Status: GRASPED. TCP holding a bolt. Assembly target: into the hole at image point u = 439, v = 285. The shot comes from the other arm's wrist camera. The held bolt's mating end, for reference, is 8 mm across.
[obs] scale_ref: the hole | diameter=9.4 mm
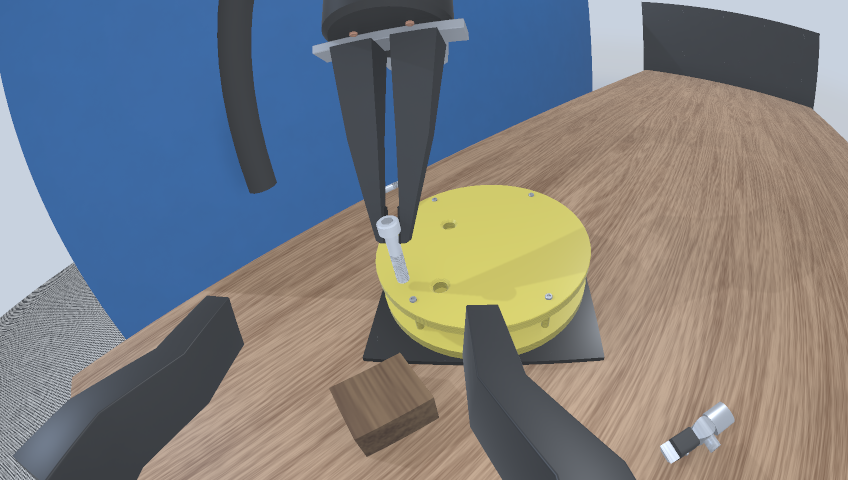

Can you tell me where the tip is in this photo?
[403, 279]
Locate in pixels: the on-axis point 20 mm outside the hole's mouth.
[435, 261]
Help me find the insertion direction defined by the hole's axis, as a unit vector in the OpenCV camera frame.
[0.16, 0.77, 0.61]
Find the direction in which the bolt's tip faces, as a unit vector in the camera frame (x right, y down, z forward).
[0.16, 0.77, 0.61]
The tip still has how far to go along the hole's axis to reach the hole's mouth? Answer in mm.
5.1 mm
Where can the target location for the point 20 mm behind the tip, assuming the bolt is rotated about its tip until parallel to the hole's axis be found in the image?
[396, 254]
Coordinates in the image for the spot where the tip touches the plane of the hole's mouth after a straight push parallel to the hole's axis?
[405, 285]
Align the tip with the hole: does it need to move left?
No
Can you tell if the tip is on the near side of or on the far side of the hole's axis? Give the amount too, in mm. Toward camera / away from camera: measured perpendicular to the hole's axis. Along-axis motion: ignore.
7.4 mm to the far side
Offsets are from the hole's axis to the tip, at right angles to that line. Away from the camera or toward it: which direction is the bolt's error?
Away from the camera.
